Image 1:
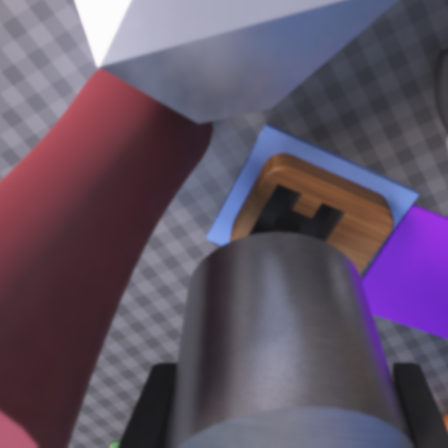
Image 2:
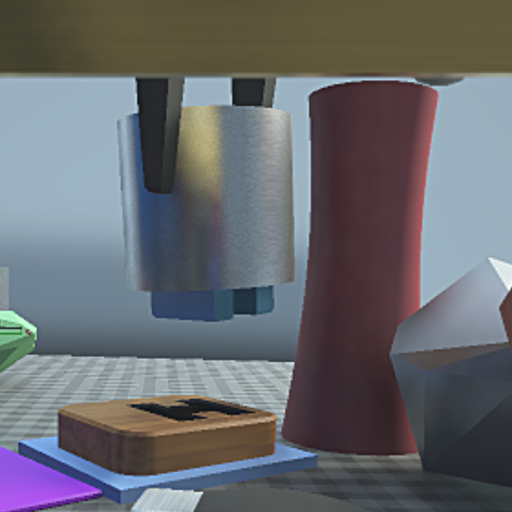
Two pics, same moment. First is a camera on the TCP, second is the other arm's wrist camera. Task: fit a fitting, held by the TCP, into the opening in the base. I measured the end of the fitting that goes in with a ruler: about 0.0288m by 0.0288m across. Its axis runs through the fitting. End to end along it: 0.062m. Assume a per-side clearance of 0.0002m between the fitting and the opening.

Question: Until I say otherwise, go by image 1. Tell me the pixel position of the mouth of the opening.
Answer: [294, 225]
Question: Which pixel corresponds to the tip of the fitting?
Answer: [274, 271]
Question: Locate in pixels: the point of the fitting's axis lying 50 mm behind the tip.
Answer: [287, 421]
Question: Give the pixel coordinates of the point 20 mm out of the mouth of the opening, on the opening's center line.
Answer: [295, 258]
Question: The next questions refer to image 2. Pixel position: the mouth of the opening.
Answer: [190, 408]
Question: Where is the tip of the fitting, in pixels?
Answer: [213, 315]
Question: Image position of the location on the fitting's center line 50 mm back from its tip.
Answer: [206, 160]
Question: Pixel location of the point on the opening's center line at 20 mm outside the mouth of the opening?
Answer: [192, 348]
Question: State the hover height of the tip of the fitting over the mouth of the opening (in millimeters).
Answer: 31 mm
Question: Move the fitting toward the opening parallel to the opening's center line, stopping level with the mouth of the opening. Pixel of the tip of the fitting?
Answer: [209, 406]
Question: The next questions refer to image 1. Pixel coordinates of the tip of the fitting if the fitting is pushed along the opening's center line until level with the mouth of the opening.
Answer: [276, 218]
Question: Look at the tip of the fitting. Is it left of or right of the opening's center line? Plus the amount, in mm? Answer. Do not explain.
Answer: Left, 8 mm
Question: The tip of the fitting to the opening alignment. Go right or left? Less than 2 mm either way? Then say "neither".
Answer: Right
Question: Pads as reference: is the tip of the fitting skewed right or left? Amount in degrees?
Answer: Left, 5°
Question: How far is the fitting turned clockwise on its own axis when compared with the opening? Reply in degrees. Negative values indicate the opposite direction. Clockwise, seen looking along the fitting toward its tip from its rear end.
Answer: -8
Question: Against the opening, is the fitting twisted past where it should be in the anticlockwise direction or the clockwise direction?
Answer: anticlockwise
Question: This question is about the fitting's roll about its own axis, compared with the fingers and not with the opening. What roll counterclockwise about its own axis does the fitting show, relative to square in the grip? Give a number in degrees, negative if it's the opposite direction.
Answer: -19
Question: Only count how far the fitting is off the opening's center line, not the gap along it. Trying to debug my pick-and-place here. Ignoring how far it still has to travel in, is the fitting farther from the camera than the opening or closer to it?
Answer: Closer
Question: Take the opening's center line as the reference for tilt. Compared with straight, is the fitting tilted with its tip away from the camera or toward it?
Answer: It's tilted with its tip toward the camera.
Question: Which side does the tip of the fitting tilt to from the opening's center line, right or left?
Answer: Left
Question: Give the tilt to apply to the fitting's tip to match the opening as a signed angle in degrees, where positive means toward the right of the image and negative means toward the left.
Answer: +5°
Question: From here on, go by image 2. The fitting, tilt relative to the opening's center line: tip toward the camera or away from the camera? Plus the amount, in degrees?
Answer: Away, 4°
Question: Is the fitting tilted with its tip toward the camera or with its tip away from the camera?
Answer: It's tilted 4° with its tip away from the camera.
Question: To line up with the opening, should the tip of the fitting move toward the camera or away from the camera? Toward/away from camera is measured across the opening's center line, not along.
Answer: Toward
